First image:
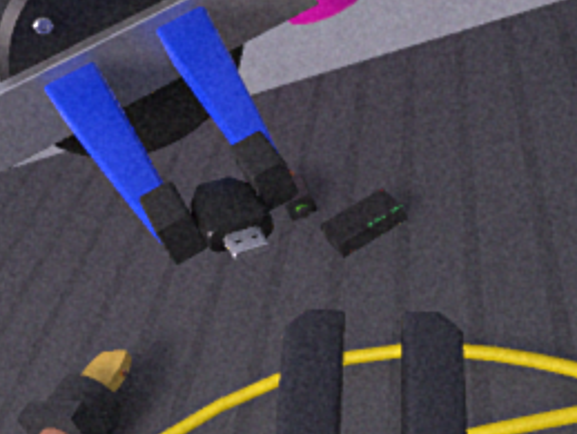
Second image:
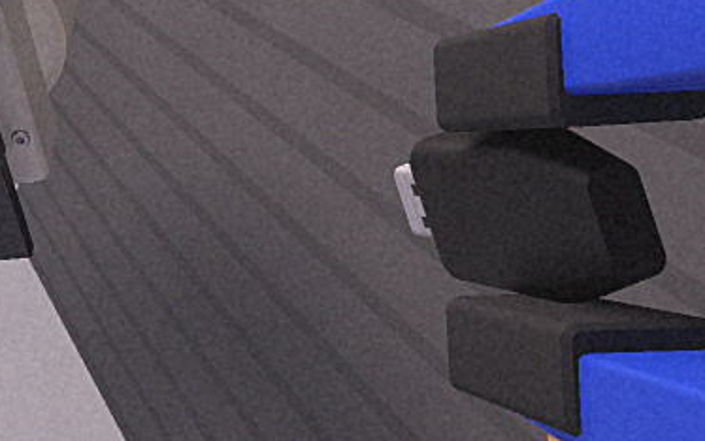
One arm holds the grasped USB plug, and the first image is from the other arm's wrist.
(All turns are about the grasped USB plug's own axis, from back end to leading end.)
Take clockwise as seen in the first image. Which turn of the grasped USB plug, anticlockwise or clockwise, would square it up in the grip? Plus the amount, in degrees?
Anticlockwise, 16.5 deg
